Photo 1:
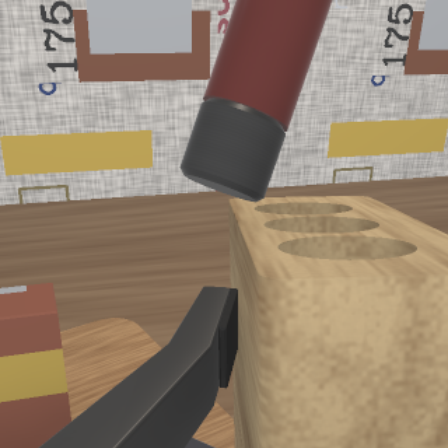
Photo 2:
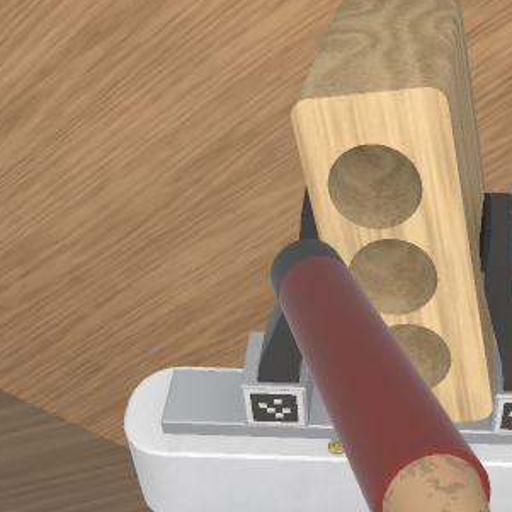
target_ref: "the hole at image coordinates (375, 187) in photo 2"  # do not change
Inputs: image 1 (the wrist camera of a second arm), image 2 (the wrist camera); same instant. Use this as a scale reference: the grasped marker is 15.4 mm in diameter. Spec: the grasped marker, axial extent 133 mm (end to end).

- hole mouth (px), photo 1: (303, 208)
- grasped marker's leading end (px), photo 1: (220, 188)
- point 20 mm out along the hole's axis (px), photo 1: (303, 101)
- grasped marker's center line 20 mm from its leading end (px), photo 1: (258, 76)
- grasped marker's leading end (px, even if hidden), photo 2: (306, 272)
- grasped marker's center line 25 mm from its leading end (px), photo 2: (329, 312)
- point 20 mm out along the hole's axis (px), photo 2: (363, 235)
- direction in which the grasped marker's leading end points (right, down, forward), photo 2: [-0.35, -0.32, 0.88]
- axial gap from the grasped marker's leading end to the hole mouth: 5.6 mm
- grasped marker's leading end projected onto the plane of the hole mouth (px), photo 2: (311, 259)
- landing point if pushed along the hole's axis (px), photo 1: (221, 220)
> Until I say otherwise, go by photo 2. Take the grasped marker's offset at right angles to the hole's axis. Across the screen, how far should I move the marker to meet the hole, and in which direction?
8.8 mm to the right
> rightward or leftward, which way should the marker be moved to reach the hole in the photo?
rightward
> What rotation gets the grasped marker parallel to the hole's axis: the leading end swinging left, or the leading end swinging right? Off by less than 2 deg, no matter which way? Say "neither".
right
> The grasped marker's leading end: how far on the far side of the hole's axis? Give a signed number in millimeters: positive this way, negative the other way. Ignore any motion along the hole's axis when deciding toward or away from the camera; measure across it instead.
+20.9
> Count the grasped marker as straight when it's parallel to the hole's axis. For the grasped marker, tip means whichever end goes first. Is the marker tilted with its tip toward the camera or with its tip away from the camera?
It's tilted 18° with its tip away from the camera.
